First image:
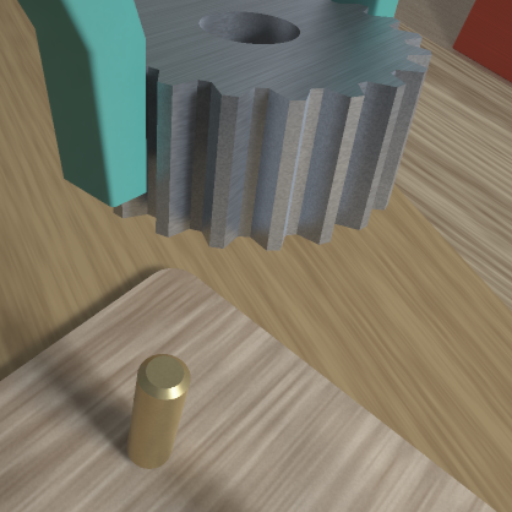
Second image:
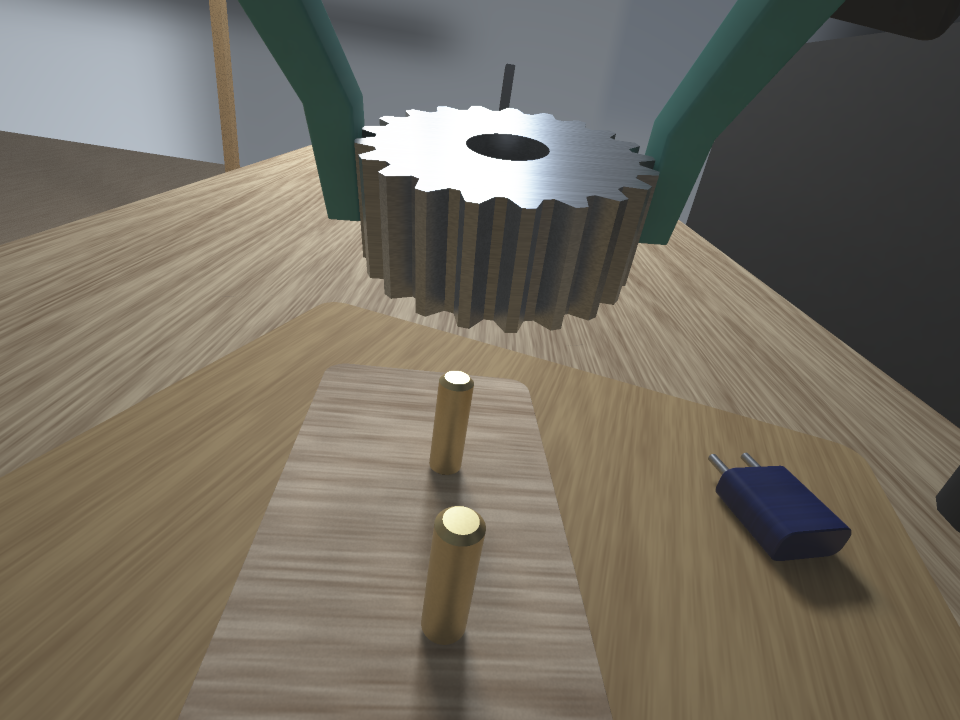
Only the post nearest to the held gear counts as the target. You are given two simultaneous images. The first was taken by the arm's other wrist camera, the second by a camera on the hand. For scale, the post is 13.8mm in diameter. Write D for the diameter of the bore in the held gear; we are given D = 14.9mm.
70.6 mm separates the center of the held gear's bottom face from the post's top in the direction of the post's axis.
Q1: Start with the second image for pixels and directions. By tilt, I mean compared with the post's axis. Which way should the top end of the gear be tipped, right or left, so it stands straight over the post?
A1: It should be tipped right.

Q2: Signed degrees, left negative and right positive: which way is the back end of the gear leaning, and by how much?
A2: -2°

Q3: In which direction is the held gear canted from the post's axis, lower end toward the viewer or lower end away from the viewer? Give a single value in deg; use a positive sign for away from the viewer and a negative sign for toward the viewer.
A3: 11

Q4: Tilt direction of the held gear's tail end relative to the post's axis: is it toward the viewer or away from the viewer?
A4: Toward

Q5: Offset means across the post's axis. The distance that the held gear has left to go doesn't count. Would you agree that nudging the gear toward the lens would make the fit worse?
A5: No

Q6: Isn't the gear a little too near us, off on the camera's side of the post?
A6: No

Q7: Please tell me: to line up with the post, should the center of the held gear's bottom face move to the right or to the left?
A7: Right

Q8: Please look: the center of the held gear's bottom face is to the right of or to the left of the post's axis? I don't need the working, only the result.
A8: Left
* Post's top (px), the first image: (165, 372)
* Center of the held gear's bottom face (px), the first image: (236, 158)
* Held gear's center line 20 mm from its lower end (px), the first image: (248, 36)
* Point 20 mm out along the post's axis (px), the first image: (174, 325)
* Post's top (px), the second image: (461, 520)
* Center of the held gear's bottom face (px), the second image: (495, 254)
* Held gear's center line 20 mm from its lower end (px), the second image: (506, 154)
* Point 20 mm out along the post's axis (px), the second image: (471, 461)
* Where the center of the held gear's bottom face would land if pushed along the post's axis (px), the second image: (455, 507)
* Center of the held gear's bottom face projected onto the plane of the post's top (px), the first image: (181, 379)
